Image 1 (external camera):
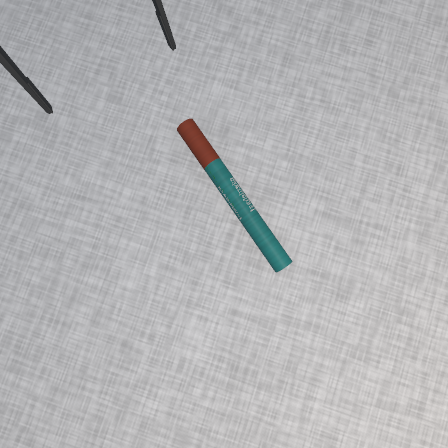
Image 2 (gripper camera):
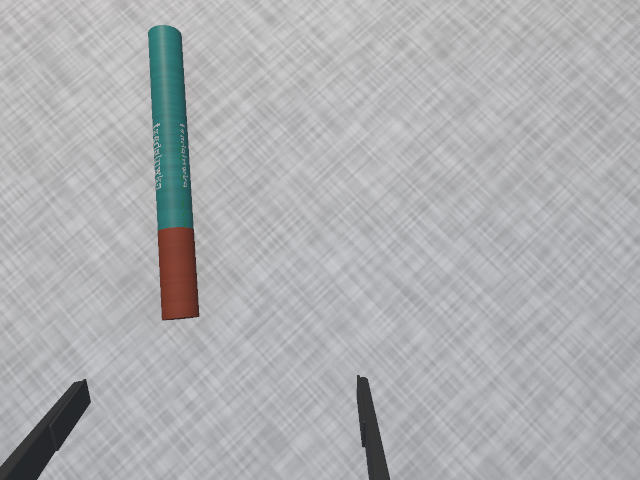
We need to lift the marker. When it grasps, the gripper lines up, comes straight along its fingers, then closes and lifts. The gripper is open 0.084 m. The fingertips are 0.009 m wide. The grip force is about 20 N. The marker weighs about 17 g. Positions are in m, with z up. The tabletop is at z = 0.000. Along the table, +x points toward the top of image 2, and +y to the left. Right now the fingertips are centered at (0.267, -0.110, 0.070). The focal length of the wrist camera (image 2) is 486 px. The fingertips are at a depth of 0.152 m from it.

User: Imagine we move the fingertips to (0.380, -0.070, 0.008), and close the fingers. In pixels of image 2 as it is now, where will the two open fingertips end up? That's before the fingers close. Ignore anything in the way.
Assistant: (87, 130) and (261, 127)

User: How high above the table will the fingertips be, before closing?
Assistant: 0.008 m

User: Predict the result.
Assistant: It's held firmly, and lifts cleanly.

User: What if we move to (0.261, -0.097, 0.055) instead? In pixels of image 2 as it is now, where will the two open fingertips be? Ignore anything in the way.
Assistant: (70, 401) and (315, 398)

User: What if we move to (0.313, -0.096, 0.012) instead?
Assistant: (127, 265) and (315, 263)

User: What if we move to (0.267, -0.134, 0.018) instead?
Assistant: (205, 374) and (406, 371)

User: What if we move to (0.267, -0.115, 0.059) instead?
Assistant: (119, 386) and (370, 382)

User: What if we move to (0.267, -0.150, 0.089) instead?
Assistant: (200, 399) and (506, 395)

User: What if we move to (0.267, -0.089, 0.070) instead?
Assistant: (22, 390) and (289, 386)

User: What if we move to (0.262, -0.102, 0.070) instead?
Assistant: (63, 405) and (332, 402)
